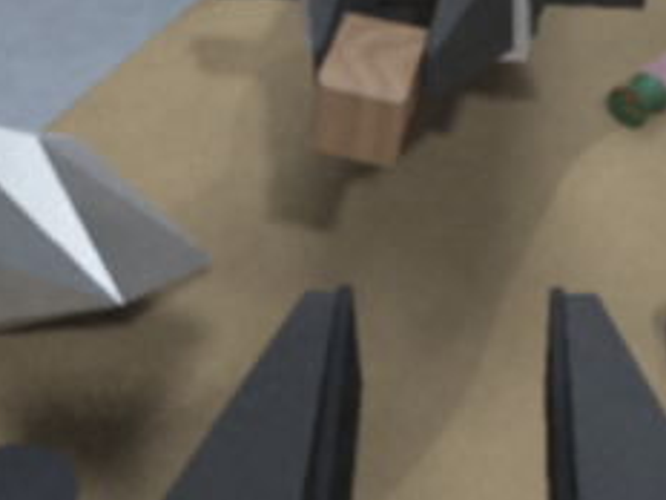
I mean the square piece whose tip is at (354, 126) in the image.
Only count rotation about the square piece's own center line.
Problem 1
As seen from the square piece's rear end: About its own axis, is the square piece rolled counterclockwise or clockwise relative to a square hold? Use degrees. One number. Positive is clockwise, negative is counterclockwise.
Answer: -12
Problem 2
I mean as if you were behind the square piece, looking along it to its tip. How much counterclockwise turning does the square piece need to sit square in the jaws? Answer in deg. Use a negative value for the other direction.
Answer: -12
